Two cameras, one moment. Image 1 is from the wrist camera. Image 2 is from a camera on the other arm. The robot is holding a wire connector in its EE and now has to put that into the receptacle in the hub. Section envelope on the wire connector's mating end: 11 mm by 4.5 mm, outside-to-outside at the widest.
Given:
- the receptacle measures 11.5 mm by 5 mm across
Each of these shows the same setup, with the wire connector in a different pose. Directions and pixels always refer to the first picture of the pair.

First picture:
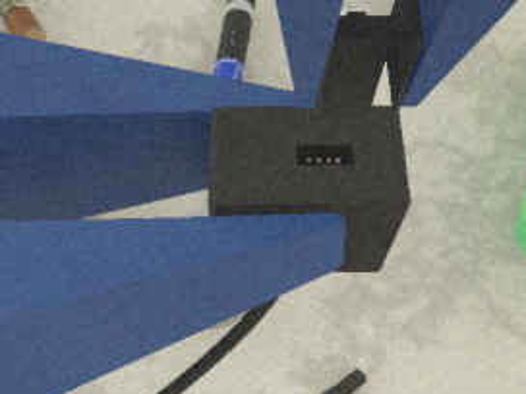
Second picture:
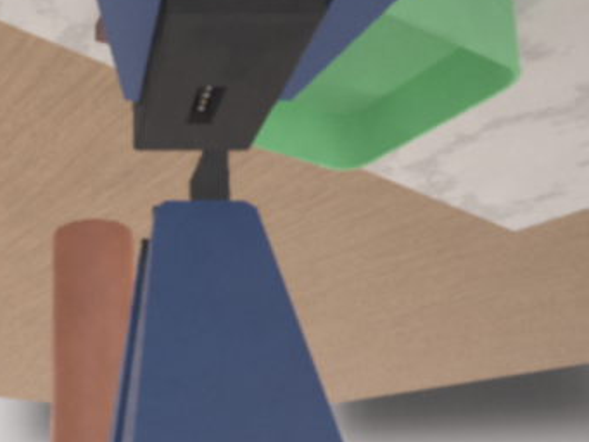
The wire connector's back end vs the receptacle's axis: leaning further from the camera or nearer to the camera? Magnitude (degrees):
0°

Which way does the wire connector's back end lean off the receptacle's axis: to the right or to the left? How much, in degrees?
0°

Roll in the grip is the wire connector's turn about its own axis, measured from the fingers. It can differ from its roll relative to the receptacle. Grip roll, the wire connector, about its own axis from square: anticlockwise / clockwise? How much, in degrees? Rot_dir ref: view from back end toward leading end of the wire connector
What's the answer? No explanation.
0°

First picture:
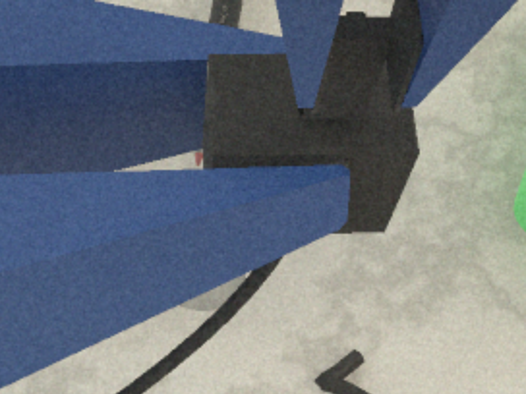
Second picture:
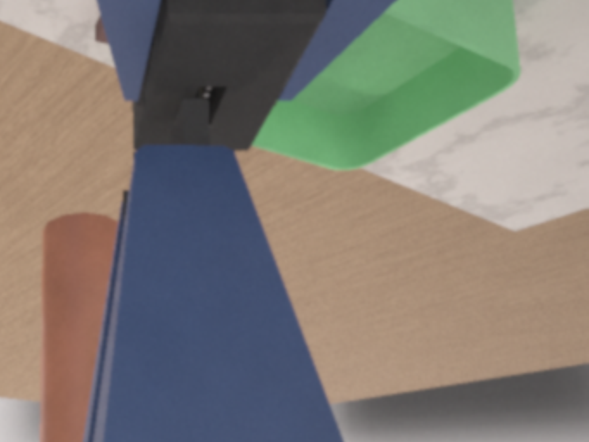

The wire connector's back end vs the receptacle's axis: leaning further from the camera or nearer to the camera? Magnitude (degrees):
further, 1°

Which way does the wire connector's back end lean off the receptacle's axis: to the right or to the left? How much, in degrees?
right, 2°

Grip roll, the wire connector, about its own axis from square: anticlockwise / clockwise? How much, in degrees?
0°

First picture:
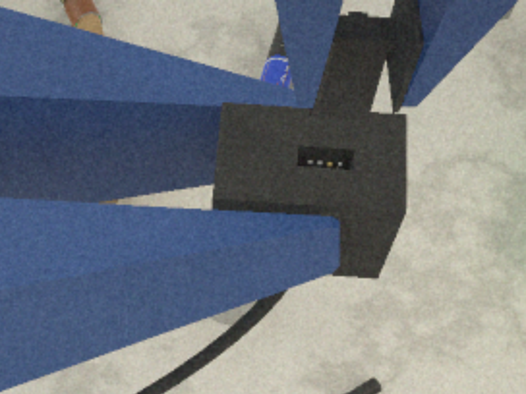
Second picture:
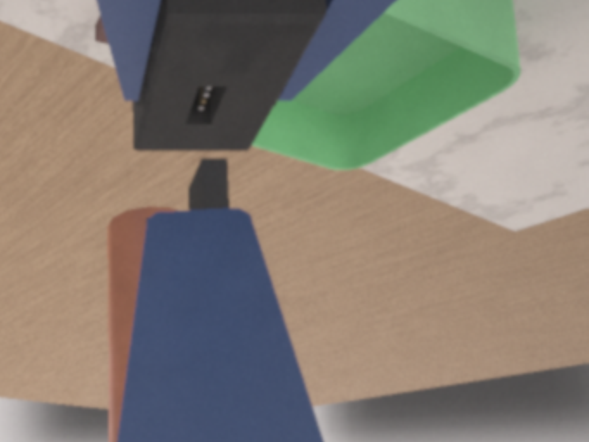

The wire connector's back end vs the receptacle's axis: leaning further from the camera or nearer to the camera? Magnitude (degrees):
0°

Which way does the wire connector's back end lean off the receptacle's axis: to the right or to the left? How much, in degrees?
0°

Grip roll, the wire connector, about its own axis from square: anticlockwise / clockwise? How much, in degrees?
clockwise, 6°

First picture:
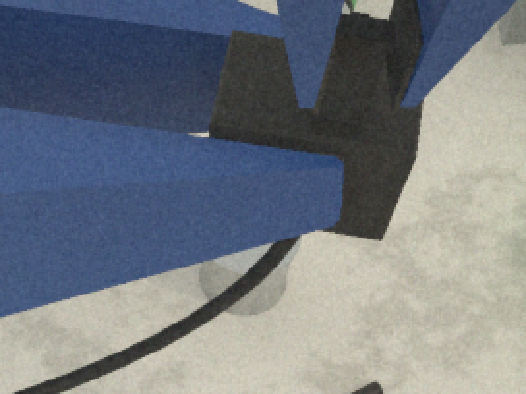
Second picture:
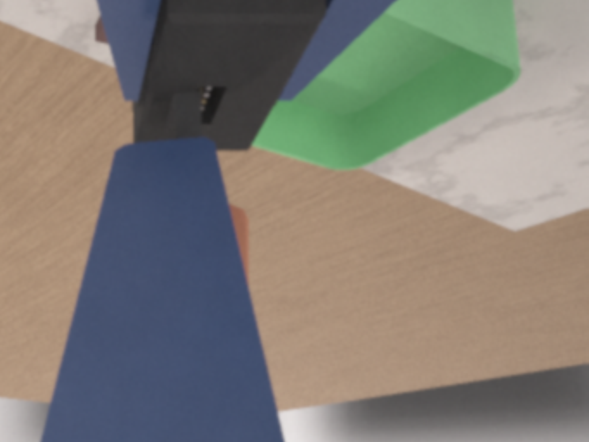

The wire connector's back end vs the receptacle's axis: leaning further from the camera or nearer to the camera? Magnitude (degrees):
0°

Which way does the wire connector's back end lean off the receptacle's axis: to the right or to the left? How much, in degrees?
right, 1°

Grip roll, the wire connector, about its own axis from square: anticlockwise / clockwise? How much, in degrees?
clockwise, 11°

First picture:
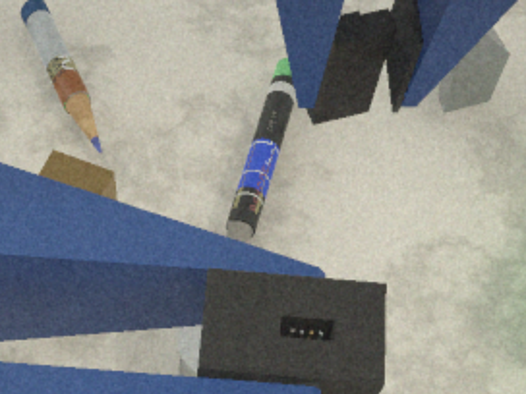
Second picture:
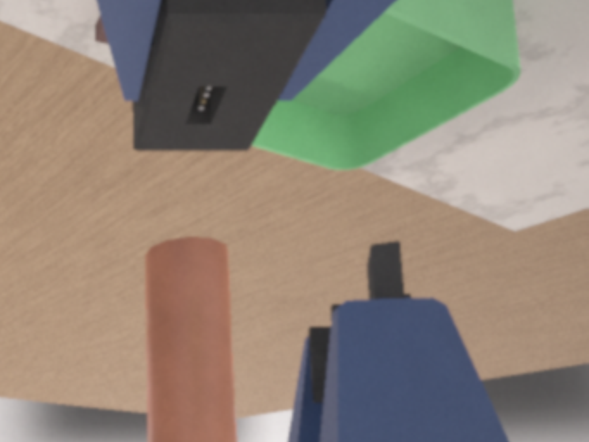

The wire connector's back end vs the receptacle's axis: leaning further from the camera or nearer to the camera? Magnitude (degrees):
0°

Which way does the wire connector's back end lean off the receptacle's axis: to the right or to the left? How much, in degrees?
0°

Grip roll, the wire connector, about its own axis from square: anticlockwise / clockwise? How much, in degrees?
anticlockwise, 16°

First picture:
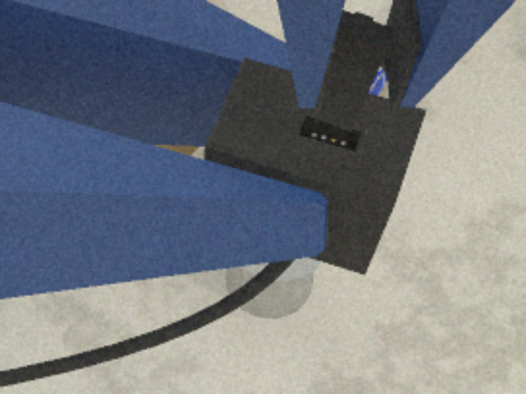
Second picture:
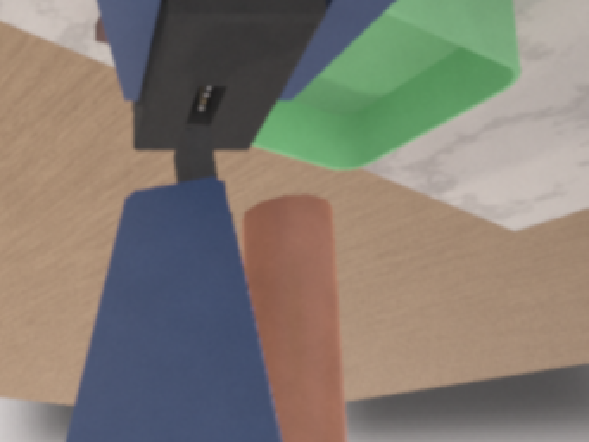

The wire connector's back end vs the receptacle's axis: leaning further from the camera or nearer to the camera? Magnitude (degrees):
further, 7°

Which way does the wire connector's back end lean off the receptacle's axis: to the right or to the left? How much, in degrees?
right, 6°

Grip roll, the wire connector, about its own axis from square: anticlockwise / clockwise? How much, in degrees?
clockwise, 20°
